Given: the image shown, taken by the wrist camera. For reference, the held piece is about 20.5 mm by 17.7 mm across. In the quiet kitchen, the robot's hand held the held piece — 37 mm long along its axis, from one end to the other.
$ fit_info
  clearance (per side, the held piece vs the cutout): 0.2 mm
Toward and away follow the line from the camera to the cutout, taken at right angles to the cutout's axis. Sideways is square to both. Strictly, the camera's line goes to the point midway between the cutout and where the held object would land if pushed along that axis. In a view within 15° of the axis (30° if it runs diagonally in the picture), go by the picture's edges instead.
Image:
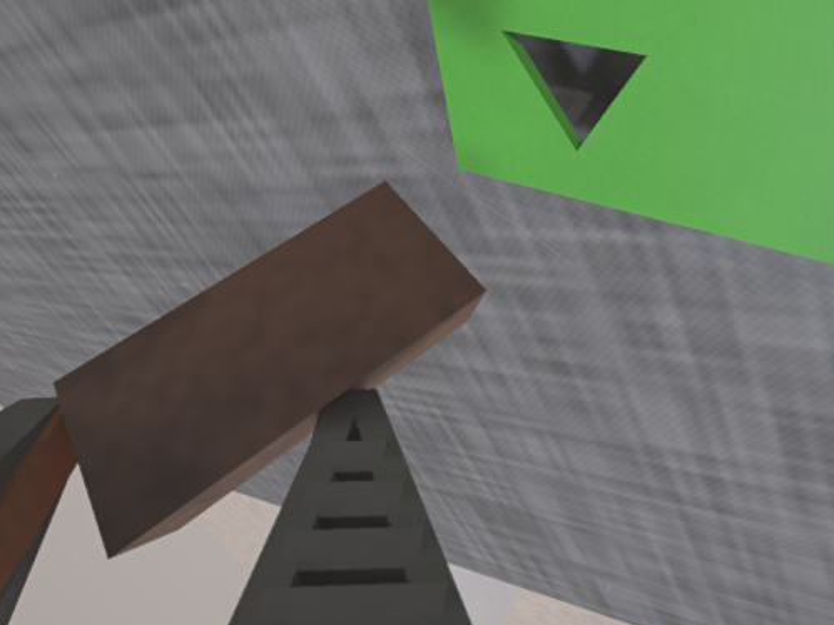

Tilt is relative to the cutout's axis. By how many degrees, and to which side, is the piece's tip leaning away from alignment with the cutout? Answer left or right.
18.6 degrees, right

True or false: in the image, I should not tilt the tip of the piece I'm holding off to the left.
False

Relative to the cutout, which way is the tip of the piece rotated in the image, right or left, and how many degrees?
Right, 18.6 degrees

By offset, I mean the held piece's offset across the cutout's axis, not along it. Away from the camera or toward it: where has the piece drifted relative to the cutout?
Away from it

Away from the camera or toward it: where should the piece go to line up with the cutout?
Toward it

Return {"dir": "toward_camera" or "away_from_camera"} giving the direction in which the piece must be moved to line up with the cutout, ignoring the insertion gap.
{"dir": "toward_camera"}

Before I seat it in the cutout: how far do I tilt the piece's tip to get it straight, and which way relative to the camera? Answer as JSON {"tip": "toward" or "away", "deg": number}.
{"tip": "away", "deg": 22.6}

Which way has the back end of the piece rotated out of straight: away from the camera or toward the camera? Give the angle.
Away from the camera, 22.6°
